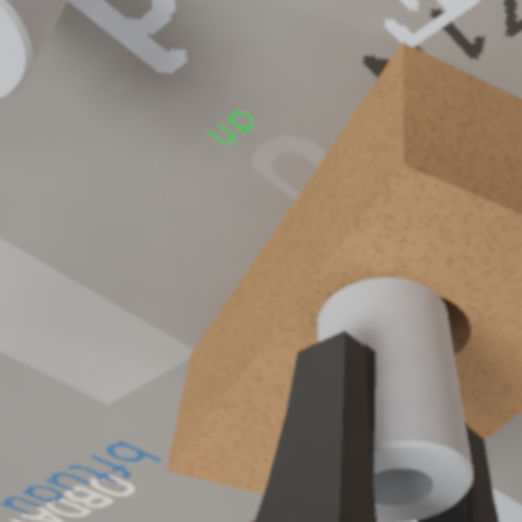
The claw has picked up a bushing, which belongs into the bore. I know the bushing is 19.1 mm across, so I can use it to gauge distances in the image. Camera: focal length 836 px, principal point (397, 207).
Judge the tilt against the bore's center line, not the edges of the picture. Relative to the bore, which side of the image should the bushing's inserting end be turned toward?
Right

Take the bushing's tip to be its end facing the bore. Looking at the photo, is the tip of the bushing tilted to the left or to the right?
To the left.

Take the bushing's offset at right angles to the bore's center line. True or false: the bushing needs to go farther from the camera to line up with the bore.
True

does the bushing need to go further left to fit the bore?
no

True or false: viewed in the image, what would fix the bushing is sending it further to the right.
True

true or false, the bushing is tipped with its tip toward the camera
false
